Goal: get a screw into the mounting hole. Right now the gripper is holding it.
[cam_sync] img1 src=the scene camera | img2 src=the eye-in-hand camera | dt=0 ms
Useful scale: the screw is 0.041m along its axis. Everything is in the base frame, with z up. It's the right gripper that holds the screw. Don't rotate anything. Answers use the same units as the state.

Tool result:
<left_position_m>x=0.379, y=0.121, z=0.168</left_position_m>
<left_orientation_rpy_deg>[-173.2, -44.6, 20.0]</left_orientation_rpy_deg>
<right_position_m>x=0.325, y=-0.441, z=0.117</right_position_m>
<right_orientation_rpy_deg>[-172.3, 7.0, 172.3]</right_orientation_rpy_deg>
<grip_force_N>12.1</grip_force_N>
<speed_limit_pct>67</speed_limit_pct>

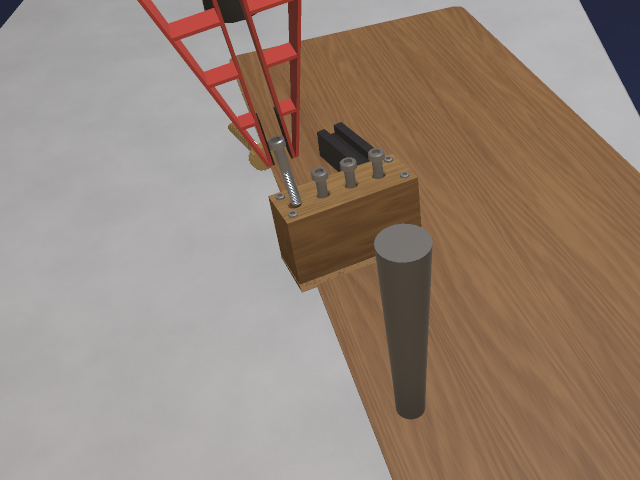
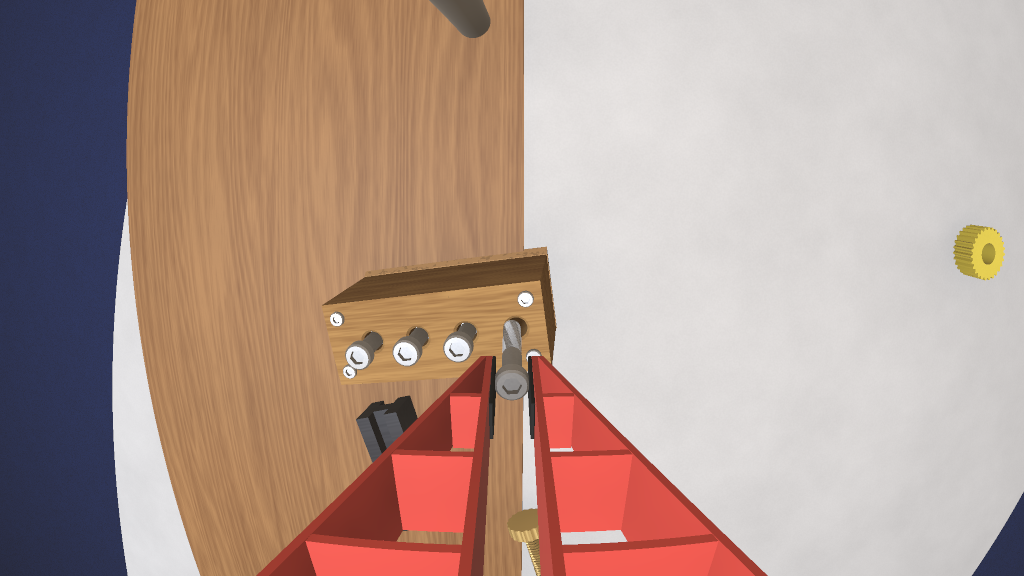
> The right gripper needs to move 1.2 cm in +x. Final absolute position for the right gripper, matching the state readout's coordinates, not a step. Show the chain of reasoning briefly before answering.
Now at x=0.325, y=-0.441, z=0.117
Move by x=0.012, y=0.000, z=0.000
x: 0.325 + 0.012 = 0.337
y: -0.441 + 0.000 = -0.441
z: 0.117 + 0.000 = 0.117
Final answer: x=0.337, y=-0.441, z=0.117
